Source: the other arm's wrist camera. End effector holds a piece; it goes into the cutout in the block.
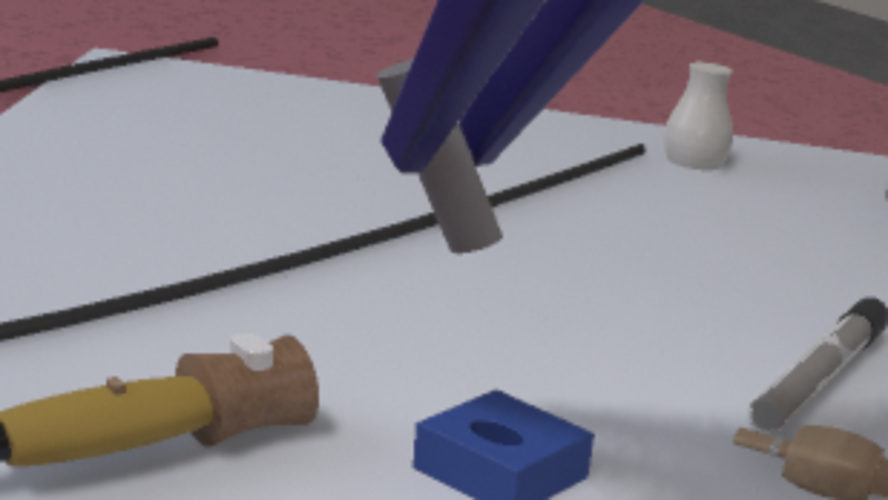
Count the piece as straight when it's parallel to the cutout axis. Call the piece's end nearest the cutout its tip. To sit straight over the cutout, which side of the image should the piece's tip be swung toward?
Left
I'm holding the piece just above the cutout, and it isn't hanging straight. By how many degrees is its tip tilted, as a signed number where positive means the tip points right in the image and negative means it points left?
26°
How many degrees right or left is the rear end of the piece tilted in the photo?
26° left.
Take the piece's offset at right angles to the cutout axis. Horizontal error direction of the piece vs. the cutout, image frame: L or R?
L
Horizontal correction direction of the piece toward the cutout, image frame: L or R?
R
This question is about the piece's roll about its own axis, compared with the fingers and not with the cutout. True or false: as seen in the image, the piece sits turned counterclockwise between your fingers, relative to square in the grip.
True
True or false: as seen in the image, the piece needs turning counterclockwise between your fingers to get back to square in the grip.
False
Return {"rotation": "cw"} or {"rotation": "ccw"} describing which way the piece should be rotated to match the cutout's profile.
{"rotation": "cw"}
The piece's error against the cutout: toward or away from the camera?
Away
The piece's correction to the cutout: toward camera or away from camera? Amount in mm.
Toward camera, 5.7 mm.
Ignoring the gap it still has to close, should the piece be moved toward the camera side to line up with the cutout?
Yes
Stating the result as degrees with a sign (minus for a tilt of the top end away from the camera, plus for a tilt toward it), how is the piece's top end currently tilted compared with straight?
+4°
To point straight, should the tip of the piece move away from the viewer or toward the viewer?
toward
